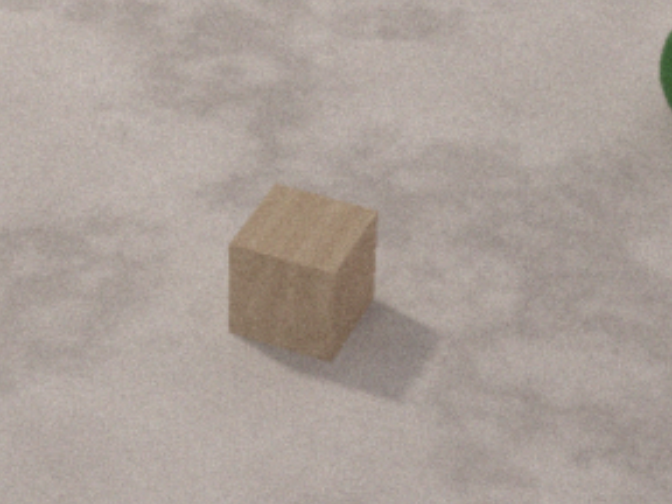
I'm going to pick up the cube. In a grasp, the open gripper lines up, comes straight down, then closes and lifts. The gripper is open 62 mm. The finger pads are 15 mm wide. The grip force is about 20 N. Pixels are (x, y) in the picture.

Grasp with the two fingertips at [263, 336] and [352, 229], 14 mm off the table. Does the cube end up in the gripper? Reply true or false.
true
